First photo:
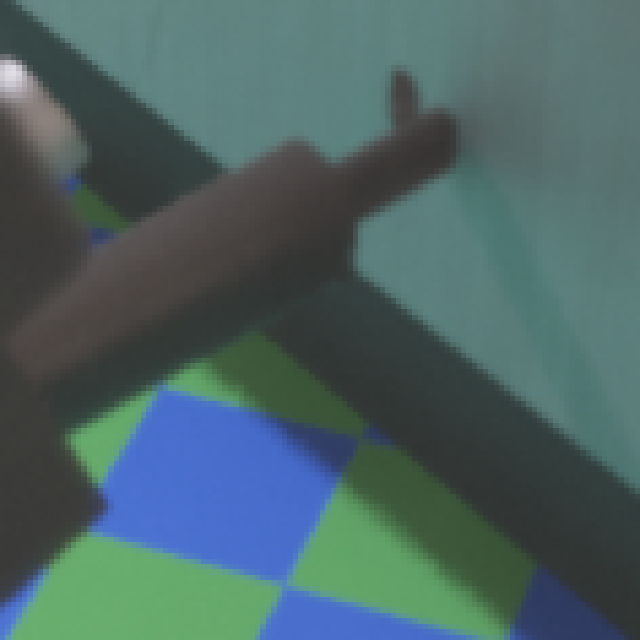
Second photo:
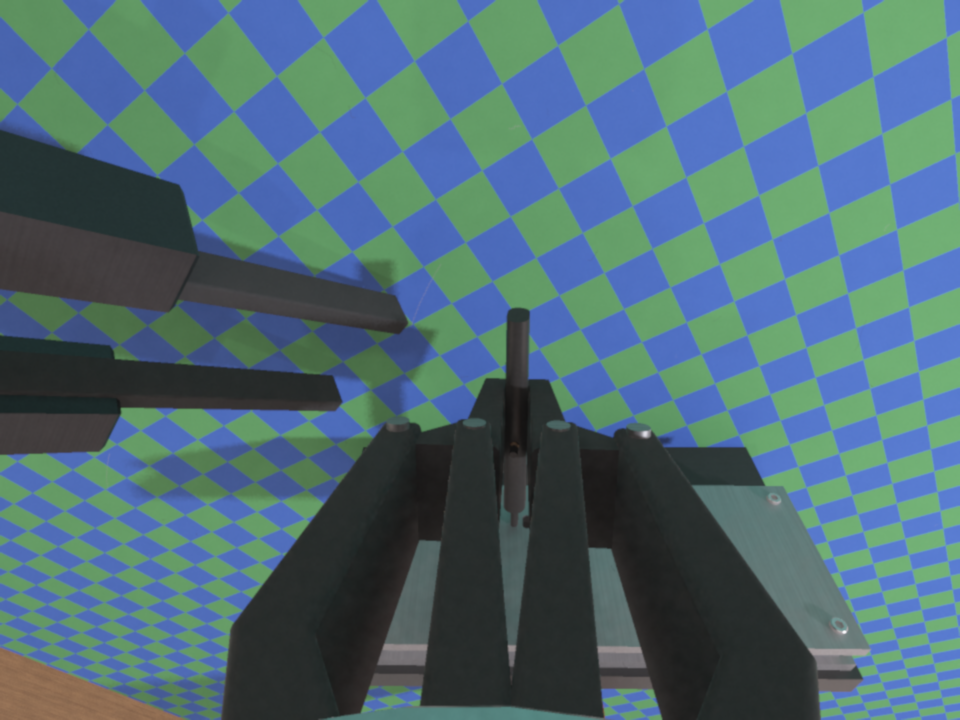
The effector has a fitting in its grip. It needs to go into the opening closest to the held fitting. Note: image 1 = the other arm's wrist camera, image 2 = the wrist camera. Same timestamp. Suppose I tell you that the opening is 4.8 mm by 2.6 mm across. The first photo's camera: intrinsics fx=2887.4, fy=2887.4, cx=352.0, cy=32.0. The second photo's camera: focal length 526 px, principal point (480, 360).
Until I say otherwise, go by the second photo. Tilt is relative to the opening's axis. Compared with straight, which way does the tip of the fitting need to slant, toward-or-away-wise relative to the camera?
Away from the camera
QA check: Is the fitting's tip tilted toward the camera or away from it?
The tip is tilted 4° toward the camera.
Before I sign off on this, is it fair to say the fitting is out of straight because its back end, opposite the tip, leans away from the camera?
Yes
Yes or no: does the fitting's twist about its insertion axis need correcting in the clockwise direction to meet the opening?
No
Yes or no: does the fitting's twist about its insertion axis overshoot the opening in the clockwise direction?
Yes
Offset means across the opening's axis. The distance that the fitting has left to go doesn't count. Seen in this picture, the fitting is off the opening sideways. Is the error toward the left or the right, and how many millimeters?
Toward the left, 3.8 mm
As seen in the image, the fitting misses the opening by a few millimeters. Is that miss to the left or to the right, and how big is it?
To the left, 3.8 mm
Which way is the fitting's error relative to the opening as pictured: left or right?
Left
